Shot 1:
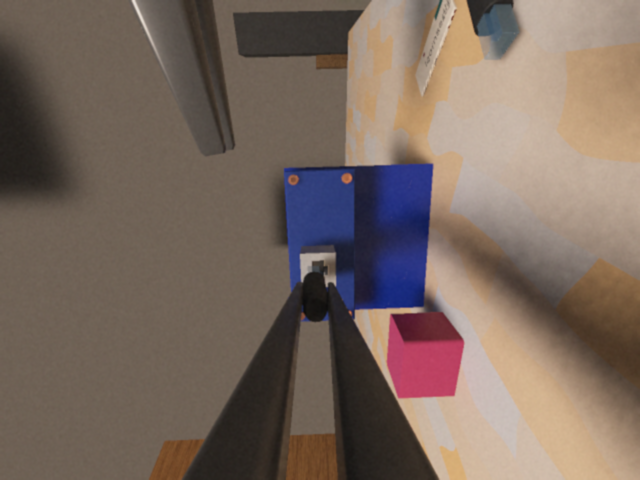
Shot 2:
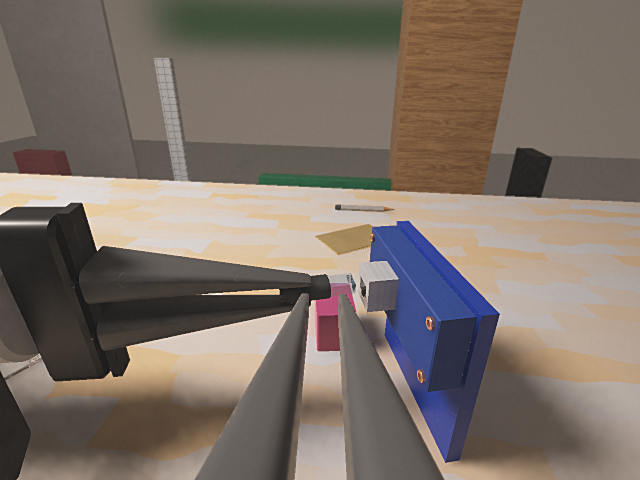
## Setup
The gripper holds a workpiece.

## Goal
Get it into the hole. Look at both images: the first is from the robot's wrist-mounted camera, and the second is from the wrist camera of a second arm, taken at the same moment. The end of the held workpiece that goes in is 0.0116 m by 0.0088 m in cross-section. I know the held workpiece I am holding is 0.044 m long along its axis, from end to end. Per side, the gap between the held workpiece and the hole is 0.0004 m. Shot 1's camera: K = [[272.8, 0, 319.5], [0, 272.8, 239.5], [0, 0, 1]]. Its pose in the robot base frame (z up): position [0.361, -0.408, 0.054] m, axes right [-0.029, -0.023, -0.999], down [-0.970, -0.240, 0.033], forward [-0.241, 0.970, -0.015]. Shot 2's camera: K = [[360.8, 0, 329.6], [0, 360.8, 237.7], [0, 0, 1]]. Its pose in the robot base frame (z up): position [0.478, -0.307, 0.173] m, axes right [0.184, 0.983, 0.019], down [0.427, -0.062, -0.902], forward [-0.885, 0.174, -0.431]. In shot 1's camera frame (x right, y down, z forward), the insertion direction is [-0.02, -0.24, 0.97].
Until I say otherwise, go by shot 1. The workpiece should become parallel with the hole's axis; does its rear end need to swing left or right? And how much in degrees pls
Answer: Left, 2 degrees
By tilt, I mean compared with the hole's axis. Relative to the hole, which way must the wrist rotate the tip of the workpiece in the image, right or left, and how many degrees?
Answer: Right, 2 degrees
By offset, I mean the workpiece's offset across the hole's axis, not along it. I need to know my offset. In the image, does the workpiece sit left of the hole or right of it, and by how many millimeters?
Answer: Left of it, 3 mm
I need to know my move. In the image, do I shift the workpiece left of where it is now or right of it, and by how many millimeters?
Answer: Right of it, 3 mm
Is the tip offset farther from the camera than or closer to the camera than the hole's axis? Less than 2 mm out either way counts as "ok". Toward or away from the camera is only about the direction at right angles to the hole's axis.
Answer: ok
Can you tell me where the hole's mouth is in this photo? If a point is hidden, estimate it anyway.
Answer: (318, 270)
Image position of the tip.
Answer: (313, 275)
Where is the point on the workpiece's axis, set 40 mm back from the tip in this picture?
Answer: (315, 306)
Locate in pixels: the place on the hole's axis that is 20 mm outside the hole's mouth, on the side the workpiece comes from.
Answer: (318, 283)
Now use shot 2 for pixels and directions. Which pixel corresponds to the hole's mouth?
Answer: (363, 287)
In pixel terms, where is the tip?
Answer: (353, 282)
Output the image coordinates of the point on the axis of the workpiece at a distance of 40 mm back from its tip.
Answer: (285, 291)
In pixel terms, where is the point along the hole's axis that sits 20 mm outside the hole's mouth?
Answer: (330, 289)
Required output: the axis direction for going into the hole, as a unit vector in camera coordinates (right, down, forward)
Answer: [0.98, -0.06, 0.17]
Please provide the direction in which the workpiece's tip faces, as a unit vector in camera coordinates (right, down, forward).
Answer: [0.98, -0.10, 0.18]
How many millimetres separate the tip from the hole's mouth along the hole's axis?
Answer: 6 mm
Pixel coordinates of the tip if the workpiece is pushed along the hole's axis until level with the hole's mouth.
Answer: (363, 282)
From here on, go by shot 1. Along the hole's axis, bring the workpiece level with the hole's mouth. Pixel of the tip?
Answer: (313, 271)
